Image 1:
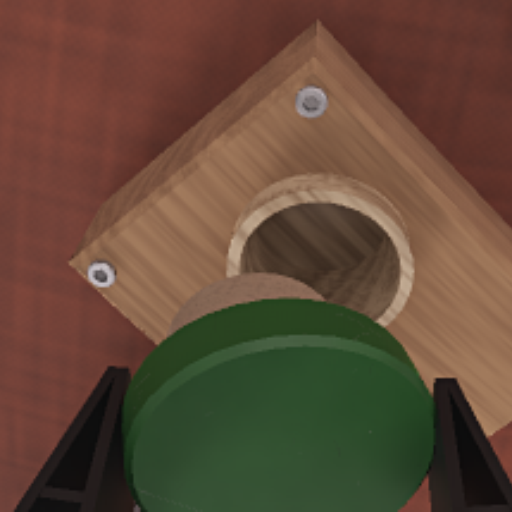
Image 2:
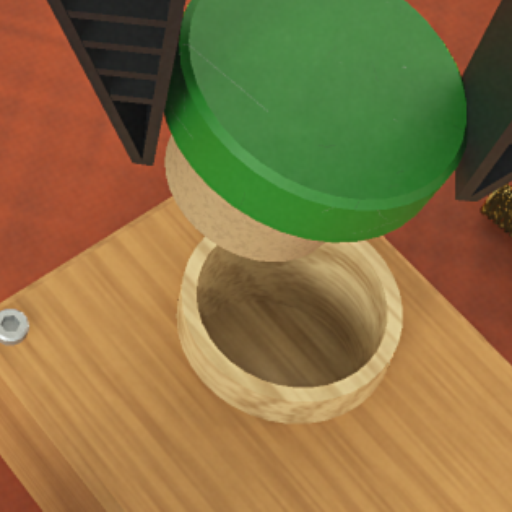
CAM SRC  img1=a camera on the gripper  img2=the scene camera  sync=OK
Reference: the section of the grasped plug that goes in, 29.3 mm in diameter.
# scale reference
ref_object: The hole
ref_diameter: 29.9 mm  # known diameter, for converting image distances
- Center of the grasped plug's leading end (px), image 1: (253, 346)
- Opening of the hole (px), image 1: (320, 273)
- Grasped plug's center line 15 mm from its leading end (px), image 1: (270, 406)
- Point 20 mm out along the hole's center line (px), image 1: (318, 334)
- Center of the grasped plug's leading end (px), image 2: (253, 179)
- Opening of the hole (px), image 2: (291, 300)
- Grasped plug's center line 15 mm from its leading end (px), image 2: (292, 123)
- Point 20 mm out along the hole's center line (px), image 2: (312, 232)
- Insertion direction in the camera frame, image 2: [-0.02, 0.62, 0.79]
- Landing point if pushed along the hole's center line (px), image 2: (229, 277)
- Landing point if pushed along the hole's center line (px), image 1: (266, 258)

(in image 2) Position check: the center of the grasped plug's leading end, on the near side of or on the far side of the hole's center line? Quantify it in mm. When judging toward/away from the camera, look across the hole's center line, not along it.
Far side, 0.9 mm
